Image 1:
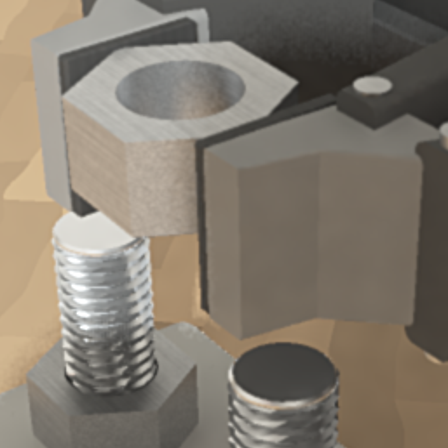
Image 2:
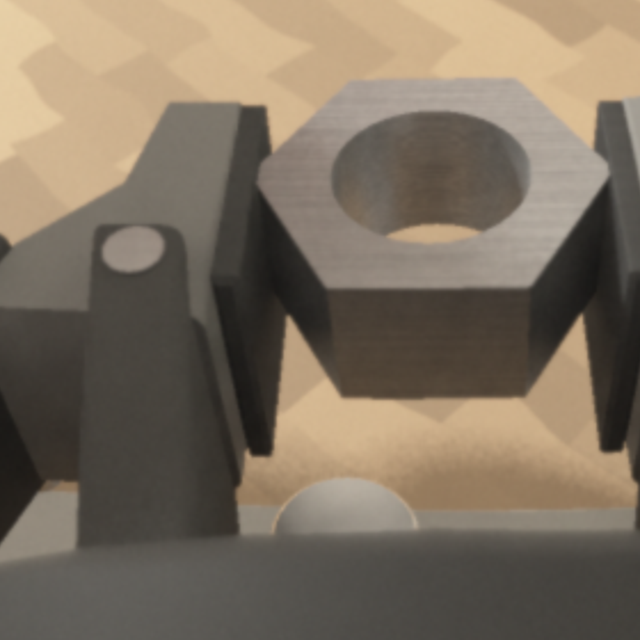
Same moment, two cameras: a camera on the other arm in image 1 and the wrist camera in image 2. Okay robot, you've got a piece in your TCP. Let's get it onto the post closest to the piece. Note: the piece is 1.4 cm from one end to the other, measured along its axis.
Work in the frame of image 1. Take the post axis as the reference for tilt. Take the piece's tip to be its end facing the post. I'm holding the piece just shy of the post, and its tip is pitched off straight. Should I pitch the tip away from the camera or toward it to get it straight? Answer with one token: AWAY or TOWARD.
TOWARD

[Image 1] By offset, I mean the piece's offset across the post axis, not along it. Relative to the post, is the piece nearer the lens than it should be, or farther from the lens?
Farther

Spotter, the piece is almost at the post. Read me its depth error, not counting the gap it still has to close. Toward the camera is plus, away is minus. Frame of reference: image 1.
-2.7 mm
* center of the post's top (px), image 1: (283, 371)
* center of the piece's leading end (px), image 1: (185, 183)
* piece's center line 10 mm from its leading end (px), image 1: (181, 114)
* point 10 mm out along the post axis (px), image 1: (283, 312)
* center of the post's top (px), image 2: (344, 536)
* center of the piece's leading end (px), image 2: (435, 287)
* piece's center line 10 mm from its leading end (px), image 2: (432, 205)
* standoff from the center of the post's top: 29.0 mm
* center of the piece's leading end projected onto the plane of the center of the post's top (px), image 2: (437, 465)
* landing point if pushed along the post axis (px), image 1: (192, 362)
